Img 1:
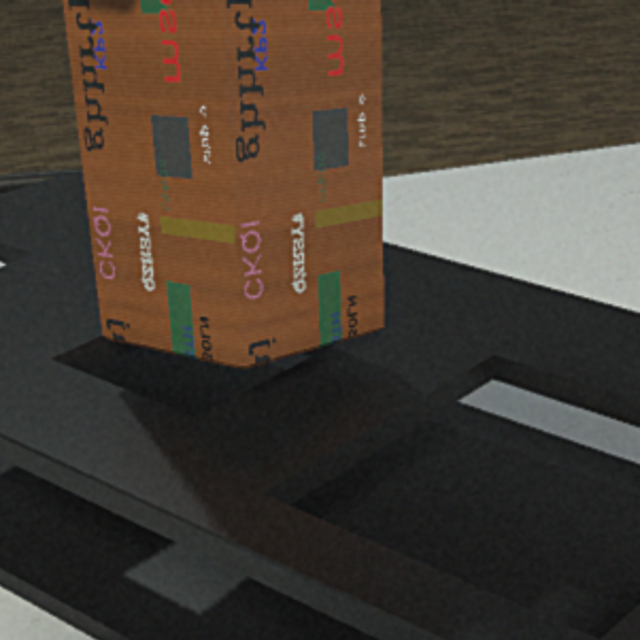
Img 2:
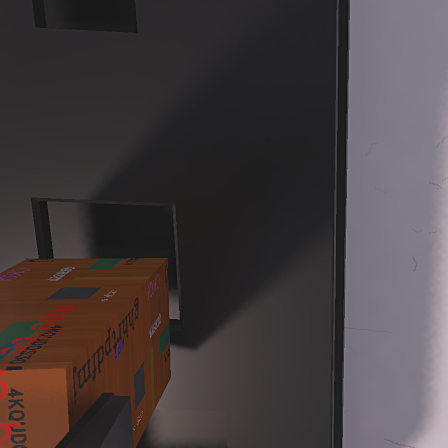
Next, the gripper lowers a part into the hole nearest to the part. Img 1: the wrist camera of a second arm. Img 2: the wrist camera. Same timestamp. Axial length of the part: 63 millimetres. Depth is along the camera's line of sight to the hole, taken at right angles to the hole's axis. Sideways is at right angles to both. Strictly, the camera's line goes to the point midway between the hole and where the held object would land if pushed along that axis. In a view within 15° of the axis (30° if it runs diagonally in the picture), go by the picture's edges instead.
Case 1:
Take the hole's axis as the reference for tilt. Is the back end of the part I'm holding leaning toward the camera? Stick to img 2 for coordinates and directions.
Yes.

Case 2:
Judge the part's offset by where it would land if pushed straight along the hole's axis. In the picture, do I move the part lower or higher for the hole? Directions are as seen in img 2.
Move it higher in the picture.

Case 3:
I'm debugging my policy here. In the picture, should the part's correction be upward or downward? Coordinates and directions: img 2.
Upward

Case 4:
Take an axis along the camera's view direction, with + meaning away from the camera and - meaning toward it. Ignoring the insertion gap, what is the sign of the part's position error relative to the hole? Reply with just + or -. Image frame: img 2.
+

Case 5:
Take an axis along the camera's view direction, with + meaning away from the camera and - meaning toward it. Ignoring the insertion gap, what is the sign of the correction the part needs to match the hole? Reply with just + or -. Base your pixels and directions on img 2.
-
